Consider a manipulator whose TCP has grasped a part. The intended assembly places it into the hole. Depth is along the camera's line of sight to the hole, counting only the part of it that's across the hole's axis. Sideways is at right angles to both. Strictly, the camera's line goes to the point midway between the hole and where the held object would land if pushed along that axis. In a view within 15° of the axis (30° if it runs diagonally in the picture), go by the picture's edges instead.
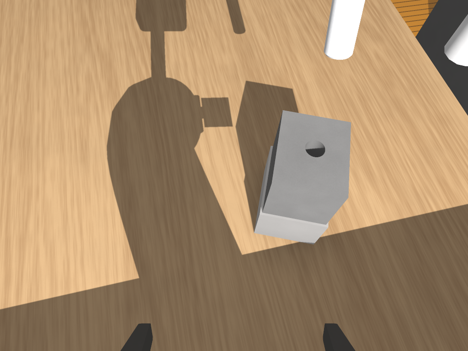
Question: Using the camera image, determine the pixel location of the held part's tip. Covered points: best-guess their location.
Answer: (337, 53)
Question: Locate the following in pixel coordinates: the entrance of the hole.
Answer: (315, 148)
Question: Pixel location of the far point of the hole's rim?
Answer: (318, 141)
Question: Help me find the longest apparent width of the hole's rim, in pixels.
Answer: 20 px
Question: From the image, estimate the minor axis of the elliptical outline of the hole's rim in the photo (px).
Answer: 16 px
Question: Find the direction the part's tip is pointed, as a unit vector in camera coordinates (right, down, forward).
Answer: [0.03, 0.69, 0.72]
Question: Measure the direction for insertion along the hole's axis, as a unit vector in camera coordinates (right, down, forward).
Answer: [-0.05, 0.46, 0.88]
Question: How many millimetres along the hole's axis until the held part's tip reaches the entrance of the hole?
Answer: 89.4 mm
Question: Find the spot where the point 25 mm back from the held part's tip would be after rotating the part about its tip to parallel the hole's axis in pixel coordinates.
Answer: (355, 9)
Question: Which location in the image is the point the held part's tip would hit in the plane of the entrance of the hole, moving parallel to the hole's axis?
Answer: (300, 147)
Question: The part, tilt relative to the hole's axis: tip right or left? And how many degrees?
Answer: Right, 10°
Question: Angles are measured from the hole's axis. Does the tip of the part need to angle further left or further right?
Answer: Further left
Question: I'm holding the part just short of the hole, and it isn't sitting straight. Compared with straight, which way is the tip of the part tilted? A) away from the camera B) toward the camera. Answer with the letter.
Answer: B
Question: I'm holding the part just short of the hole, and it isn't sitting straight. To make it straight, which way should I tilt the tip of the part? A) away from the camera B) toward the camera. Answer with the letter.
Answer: A
